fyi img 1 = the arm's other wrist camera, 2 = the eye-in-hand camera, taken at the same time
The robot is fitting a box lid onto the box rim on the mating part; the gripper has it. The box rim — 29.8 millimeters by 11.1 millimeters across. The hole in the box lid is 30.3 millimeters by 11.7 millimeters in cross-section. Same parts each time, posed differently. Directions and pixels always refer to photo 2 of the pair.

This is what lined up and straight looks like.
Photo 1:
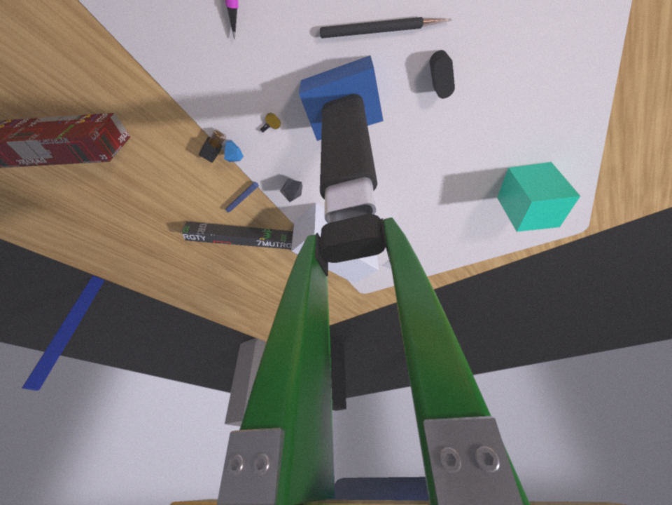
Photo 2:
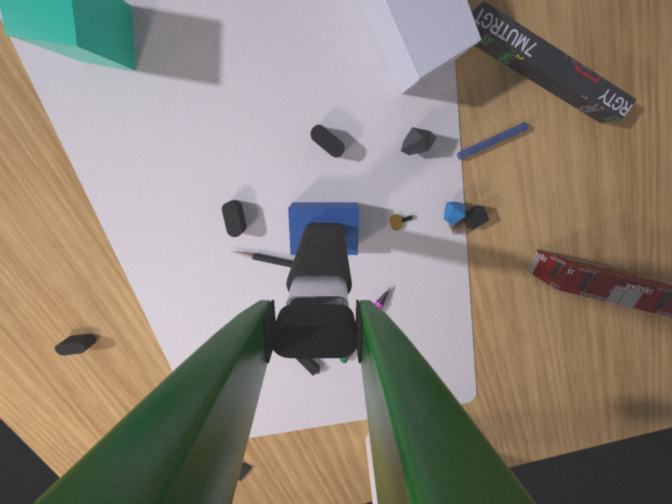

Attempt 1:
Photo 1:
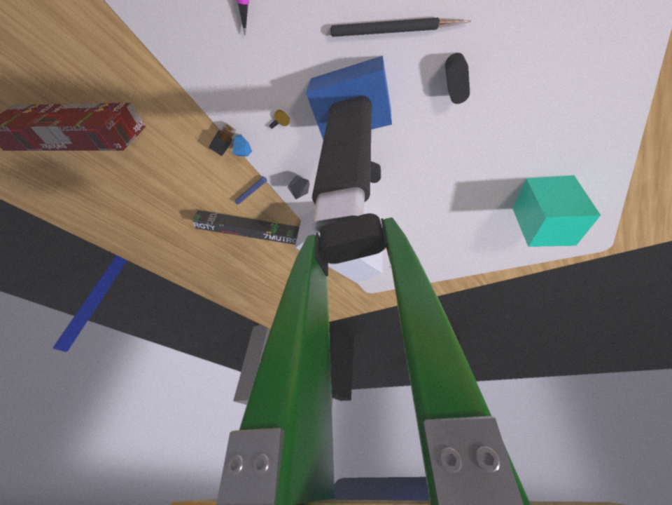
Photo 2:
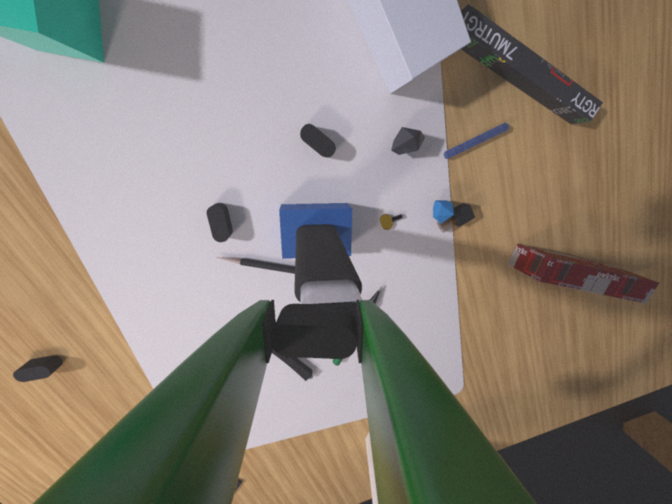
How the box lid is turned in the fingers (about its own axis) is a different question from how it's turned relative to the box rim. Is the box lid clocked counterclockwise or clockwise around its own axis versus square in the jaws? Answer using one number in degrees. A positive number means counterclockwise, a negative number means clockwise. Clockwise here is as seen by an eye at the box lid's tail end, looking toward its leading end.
0
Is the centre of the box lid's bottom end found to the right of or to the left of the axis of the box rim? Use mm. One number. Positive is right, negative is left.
-7.5
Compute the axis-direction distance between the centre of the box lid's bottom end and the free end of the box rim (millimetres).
3.6 mm

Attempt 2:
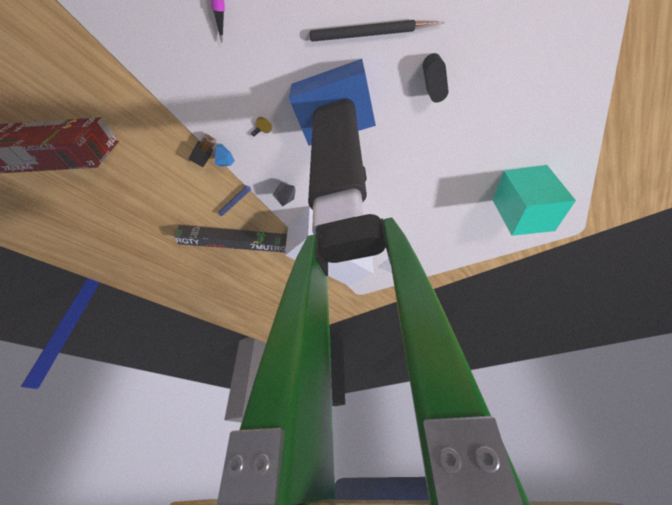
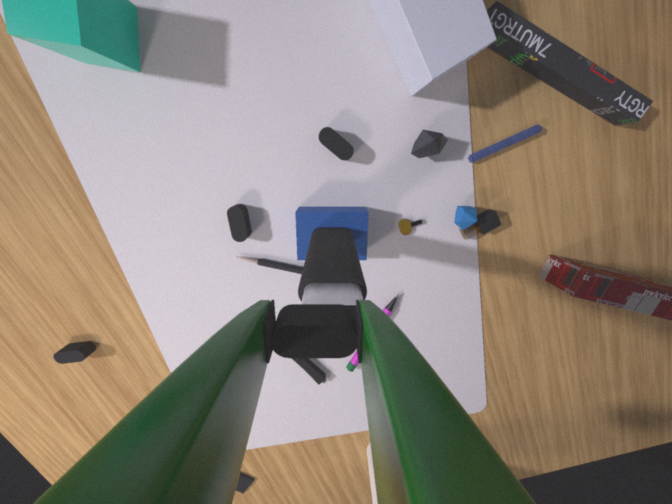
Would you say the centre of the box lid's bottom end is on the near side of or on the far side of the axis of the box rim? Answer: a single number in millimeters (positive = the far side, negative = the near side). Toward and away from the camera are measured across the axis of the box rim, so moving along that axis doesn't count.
0.3
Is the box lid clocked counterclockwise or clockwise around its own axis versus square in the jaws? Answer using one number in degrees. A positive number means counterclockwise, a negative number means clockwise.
0
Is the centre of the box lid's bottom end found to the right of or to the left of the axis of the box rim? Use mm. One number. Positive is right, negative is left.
-7.2
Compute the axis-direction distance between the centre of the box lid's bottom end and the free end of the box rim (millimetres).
2.0 mm

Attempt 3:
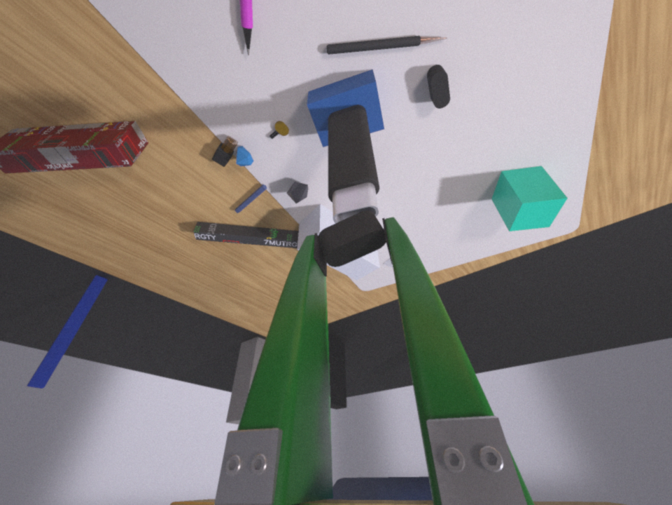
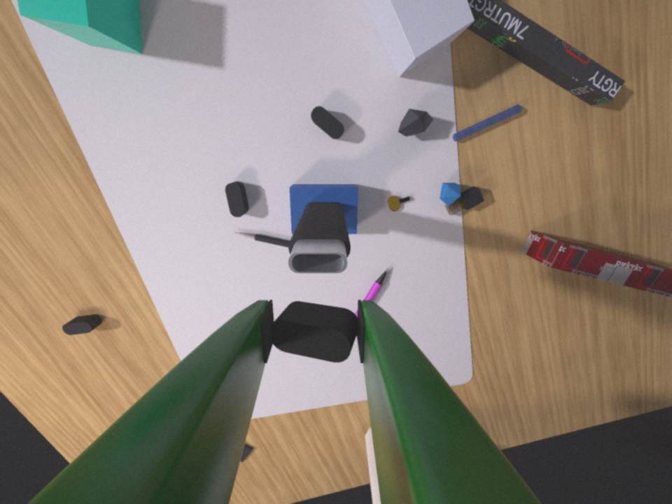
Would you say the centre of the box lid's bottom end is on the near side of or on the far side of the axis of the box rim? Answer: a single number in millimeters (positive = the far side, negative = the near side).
15.9
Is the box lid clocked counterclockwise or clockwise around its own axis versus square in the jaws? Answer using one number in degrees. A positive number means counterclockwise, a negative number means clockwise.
0
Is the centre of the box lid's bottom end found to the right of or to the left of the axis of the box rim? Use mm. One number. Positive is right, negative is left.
3.9
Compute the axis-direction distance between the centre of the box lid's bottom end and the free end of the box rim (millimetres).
25.2 mm
